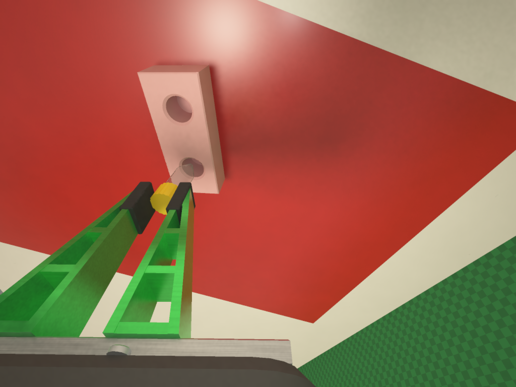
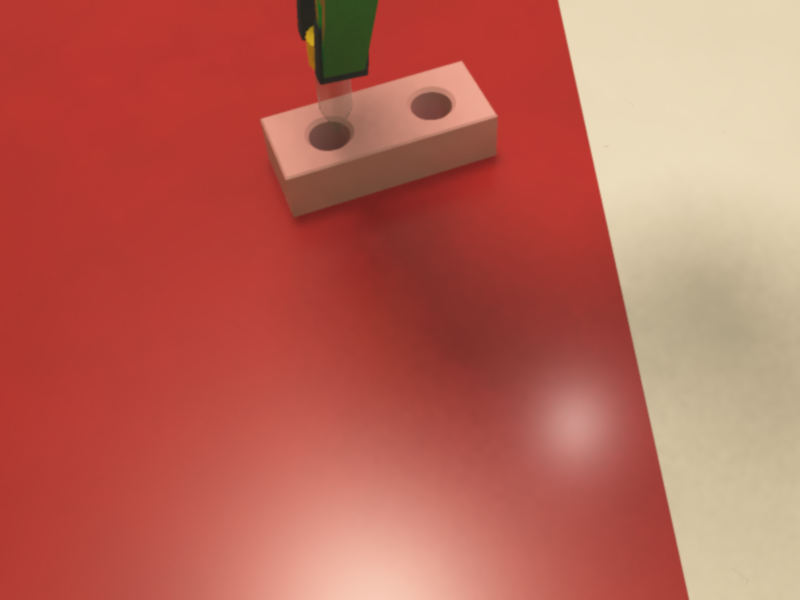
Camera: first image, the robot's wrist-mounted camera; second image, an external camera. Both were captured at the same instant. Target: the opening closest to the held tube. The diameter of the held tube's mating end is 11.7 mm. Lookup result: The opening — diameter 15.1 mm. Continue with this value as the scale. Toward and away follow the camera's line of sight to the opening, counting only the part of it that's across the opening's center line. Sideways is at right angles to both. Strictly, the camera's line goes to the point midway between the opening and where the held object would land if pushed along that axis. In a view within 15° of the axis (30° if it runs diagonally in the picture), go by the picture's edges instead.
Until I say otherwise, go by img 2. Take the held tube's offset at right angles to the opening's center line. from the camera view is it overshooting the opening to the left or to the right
to the right
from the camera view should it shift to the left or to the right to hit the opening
to the left
